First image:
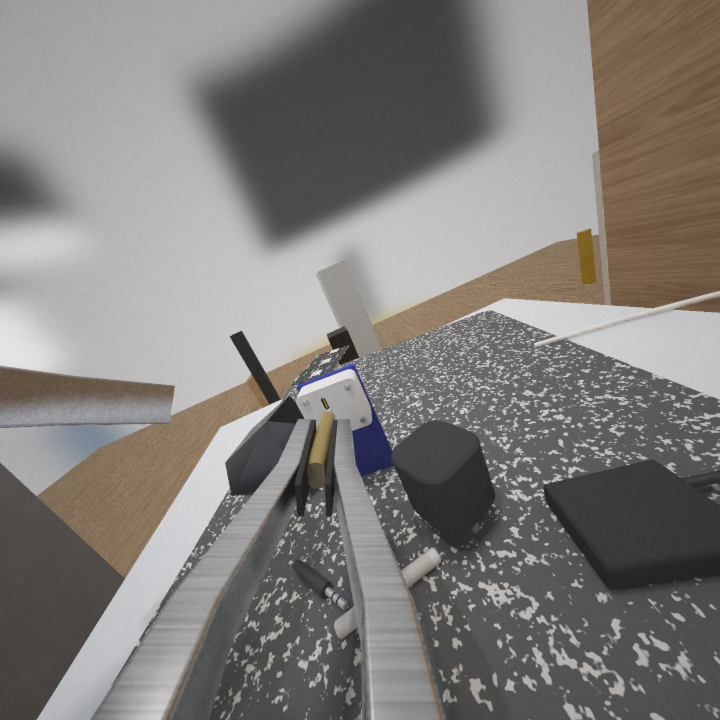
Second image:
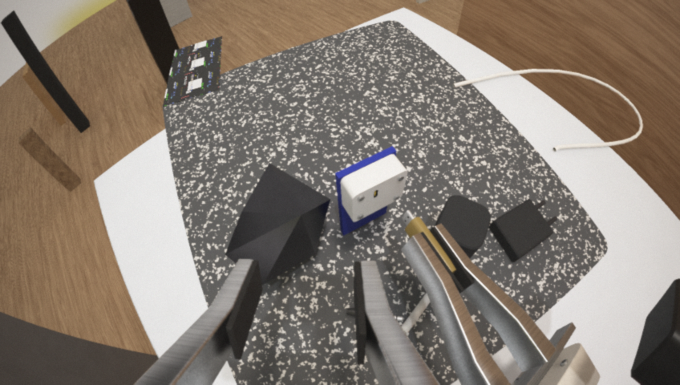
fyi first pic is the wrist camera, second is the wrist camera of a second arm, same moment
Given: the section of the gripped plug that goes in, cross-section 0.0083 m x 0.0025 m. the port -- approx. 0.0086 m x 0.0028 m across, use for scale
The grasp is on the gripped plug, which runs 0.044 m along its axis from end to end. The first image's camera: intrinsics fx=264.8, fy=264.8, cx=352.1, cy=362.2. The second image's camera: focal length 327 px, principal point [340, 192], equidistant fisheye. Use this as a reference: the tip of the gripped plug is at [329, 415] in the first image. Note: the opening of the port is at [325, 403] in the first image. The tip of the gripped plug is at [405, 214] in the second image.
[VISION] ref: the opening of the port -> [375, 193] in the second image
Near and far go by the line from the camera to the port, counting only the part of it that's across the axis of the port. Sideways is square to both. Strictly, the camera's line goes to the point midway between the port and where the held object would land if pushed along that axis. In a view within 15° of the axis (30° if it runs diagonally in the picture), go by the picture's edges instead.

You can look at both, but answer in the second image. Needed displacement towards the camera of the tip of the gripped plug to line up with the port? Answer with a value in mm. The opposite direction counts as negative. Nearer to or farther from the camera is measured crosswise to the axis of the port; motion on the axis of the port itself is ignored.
-0.2
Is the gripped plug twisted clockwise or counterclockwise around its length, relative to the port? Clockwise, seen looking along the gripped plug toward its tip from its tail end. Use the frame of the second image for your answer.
clockwise
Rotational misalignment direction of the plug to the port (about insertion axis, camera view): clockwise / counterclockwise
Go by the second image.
clockwise
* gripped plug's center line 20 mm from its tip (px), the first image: [324, 437]
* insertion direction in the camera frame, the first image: [0.01, -0.35, 0.94]
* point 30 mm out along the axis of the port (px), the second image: [402, 232]
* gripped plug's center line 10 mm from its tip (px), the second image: [414, 227]
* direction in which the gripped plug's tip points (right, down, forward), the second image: [-0.47, -0.74, 0.49]
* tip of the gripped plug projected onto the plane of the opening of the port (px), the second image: [385, 186]
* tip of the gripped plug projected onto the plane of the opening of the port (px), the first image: [333, 396]
